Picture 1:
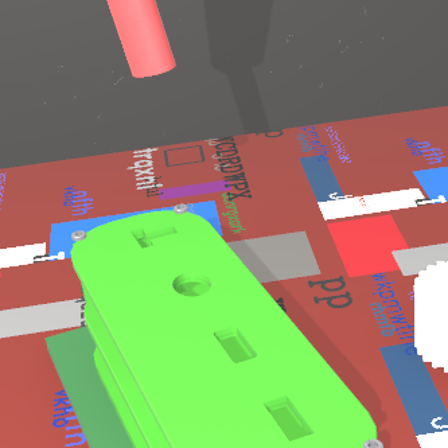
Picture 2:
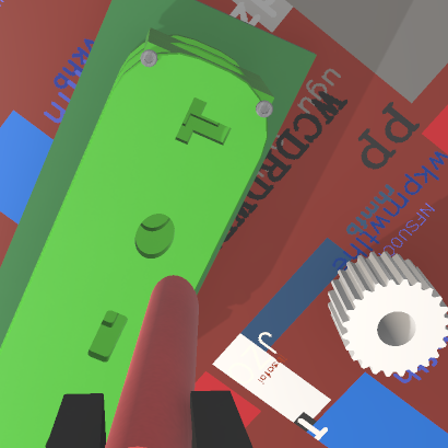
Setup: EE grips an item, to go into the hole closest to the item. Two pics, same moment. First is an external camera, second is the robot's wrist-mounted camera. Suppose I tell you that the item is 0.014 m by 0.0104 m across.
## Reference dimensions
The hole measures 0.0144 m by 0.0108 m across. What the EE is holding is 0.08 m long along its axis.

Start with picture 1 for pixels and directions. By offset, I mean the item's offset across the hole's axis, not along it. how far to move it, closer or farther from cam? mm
closer, 9.3 mm

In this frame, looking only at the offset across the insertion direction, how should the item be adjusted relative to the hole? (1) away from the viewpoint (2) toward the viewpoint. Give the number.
2

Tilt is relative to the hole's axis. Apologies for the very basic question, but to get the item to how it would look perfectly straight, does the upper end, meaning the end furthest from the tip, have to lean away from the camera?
No

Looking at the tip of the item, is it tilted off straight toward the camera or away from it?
Toward

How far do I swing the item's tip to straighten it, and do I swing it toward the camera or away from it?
7°, away from the camera

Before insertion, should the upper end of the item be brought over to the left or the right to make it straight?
right

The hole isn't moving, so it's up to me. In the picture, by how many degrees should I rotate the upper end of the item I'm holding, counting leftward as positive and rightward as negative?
-10°

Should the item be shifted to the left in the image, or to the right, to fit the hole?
It should be shifted to the right.

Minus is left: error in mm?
-1.3 mm
